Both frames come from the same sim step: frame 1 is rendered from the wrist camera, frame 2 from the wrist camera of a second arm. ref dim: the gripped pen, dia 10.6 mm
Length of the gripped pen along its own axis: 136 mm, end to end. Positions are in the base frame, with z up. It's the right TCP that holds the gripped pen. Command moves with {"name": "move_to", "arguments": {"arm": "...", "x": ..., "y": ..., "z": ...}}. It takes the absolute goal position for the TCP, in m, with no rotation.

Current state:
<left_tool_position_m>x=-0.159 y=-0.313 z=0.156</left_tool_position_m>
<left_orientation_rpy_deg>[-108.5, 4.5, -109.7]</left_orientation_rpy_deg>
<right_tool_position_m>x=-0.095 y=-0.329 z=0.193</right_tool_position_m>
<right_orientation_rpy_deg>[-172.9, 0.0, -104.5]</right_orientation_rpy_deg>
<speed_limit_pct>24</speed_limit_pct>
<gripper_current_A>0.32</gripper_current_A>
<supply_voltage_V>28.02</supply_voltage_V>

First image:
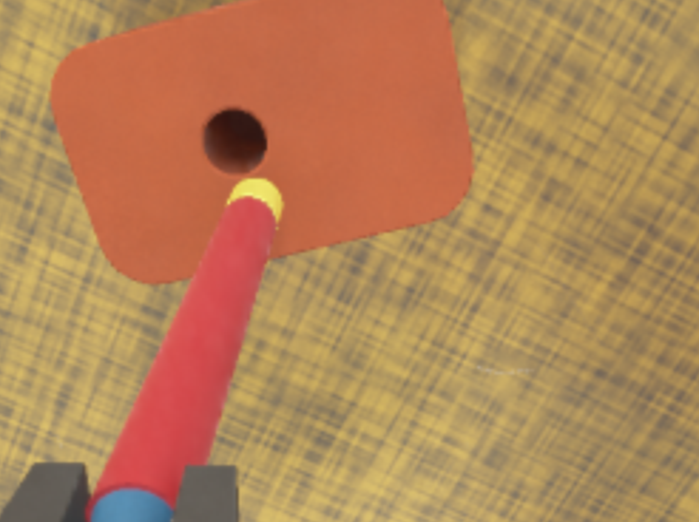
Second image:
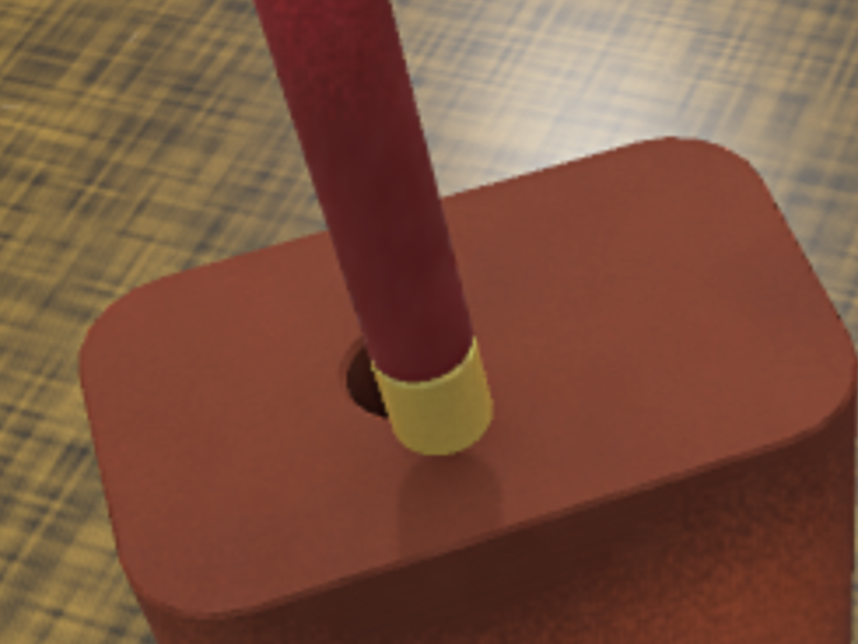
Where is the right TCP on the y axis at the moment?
-0.329
